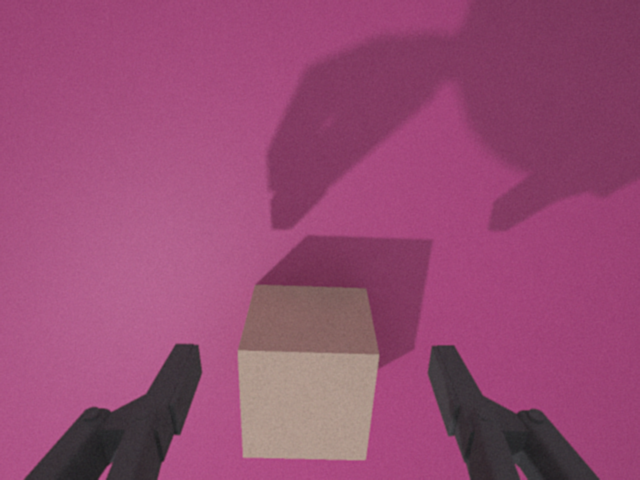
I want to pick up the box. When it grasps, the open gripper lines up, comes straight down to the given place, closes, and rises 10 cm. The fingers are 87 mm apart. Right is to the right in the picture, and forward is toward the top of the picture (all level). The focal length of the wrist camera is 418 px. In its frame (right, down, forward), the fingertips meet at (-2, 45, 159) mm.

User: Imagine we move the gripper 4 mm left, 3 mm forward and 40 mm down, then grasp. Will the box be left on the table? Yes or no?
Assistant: Yes

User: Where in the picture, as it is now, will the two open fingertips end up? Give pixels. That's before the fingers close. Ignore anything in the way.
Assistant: (212, 294) and (399, 295)

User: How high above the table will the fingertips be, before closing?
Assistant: 21 mm

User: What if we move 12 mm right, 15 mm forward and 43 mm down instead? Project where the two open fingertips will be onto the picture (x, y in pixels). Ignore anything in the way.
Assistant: (247, 268) and (436, 269)

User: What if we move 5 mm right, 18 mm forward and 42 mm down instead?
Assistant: (230, 264) and (422, 265)

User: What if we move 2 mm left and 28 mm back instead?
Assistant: (203, 412) and (415, 413)
